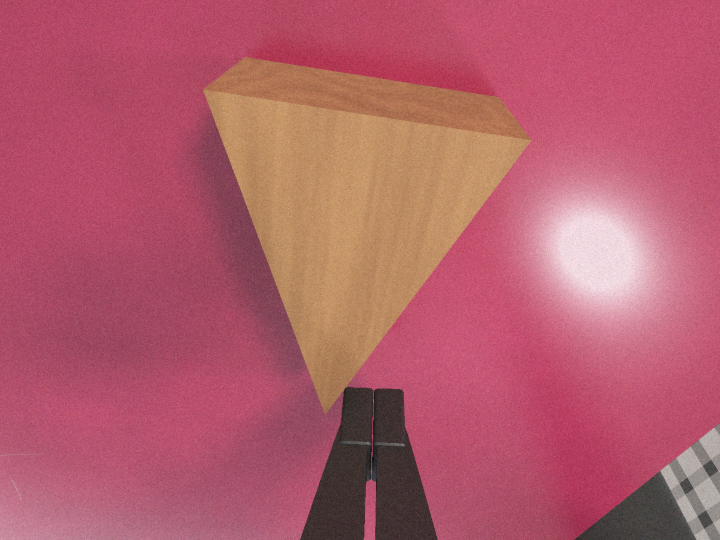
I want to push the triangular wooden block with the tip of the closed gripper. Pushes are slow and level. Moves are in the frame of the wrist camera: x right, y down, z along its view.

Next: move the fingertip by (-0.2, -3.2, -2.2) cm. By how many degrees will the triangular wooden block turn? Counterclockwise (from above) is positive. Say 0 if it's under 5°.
-20

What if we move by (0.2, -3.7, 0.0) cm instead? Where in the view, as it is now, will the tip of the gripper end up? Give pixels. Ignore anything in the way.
(378, 292)

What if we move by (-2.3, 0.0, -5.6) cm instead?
(267, 488)

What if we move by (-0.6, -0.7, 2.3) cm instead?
(355, 369)

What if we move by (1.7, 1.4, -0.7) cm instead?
(427, 457)
